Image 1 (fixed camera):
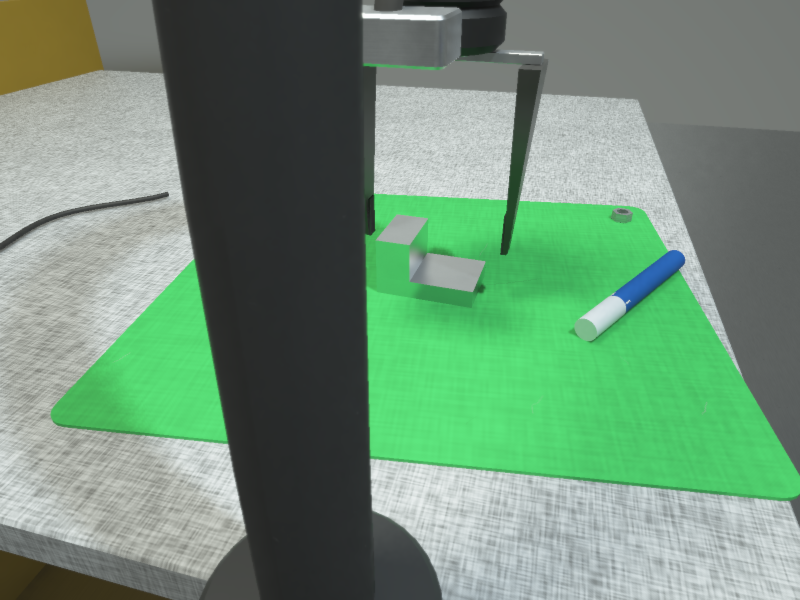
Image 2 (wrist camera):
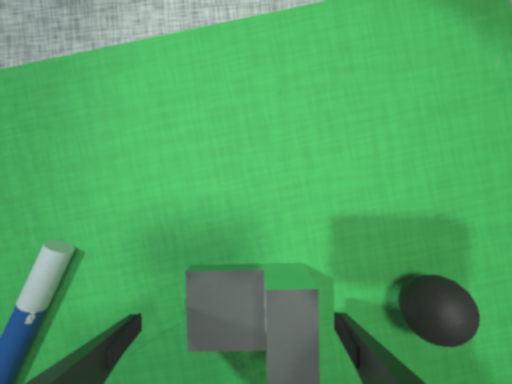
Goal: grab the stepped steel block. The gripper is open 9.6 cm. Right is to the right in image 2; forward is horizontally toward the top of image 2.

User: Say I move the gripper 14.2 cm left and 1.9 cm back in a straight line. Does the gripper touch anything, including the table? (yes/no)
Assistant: yes
